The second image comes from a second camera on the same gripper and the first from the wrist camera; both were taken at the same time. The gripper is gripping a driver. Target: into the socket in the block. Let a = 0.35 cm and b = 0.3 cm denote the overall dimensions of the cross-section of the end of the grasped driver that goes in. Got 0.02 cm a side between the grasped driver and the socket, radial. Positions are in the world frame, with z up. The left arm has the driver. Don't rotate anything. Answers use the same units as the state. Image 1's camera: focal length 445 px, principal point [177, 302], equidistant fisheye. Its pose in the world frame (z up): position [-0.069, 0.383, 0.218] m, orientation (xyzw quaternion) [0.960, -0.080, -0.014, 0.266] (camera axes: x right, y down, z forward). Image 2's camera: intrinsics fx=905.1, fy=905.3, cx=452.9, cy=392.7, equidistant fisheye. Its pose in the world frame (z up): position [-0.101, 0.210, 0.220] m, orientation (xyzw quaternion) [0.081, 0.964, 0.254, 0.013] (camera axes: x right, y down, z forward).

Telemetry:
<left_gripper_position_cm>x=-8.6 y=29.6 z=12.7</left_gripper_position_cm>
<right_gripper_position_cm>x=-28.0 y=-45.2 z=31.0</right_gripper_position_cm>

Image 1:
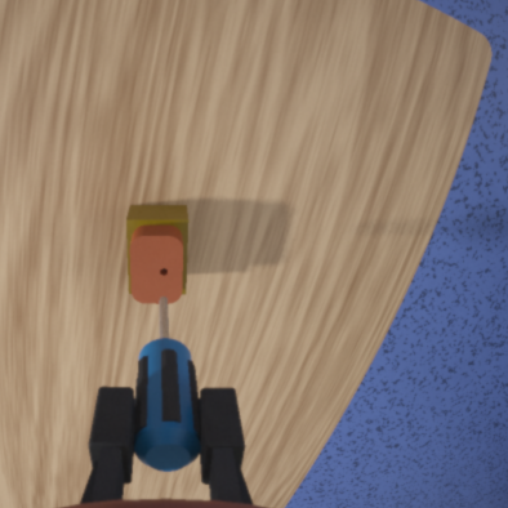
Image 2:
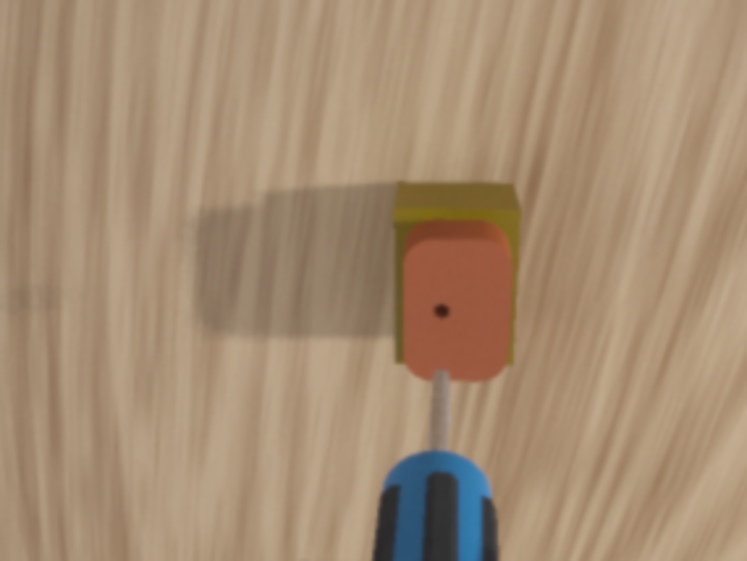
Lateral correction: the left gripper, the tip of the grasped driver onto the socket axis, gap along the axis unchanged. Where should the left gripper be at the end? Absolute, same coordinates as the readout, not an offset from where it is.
x=-8.6 y=29.5 z=12.7
